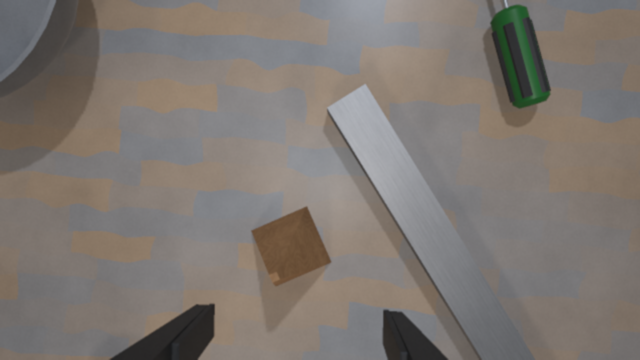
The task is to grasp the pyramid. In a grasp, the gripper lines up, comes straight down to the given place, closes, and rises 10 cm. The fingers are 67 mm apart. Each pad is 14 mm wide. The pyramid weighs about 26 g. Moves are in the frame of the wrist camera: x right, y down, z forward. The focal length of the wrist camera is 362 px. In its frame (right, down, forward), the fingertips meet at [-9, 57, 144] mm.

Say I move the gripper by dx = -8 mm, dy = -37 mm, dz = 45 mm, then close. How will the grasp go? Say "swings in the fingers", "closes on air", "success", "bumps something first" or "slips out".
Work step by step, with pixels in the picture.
Open fingertips: [225, 216] and [352, 220]
Their height above the table: 48 mm
Way in: clear.
Between the pads: nothing. They close 8 mm to the side of it.
Answer: closes on air

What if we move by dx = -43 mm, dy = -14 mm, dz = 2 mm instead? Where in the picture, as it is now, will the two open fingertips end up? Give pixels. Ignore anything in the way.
[112, 282] and [275, 288]

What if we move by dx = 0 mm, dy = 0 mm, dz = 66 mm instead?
[247, 276] and [362, 280]
